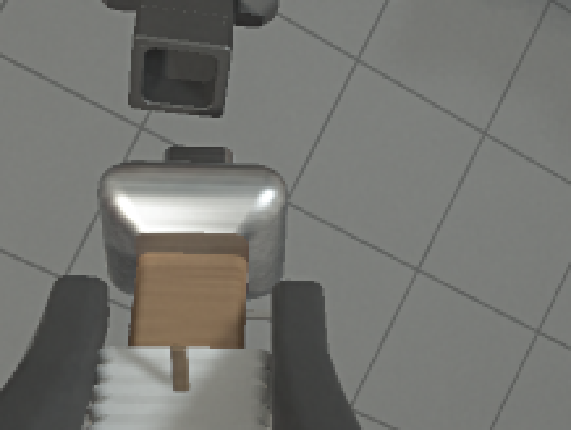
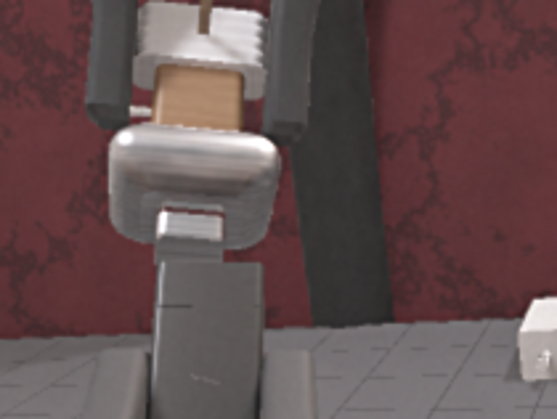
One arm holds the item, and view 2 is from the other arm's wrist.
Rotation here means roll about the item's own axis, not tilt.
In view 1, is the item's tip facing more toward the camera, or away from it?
away

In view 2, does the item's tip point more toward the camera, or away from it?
toward
